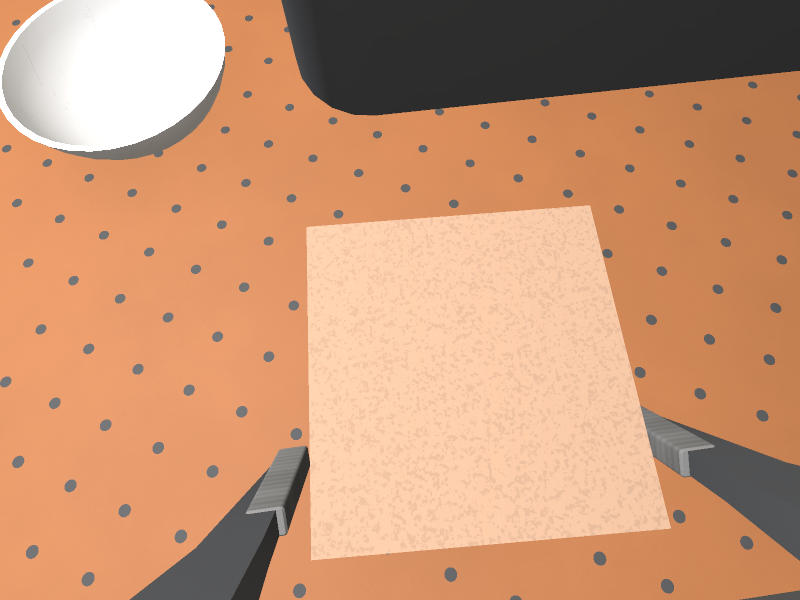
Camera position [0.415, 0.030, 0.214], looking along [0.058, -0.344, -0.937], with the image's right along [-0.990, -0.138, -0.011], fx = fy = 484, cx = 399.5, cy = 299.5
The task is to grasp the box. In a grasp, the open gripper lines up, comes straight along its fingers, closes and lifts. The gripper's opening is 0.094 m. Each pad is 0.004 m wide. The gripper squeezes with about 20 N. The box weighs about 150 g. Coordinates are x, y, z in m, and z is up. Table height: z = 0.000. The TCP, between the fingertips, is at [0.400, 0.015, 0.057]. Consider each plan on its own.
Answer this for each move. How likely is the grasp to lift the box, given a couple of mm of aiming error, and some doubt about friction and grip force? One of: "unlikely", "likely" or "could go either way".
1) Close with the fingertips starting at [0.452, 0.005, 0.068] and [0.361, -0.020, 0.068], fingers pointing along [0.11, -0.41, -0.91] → likely
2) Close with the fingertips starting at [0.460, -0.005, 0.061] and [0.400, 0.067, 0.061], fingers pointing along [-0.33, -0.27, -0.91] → unlikely
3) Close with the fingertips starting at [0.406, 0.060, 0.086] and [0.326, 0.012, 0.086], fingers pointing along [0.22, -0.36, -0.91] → unlikely
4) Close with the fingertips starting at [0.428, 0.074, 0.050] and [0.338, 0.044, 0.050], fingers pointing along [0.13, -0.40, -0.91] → unlikely
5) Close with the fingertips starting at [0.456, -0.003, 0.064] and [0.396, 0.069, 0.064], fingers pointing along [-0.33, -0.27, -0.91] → unlikely
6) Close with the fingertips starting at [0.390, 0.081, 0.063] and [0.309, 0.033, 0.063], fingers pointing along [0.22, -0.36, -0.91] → unlikely
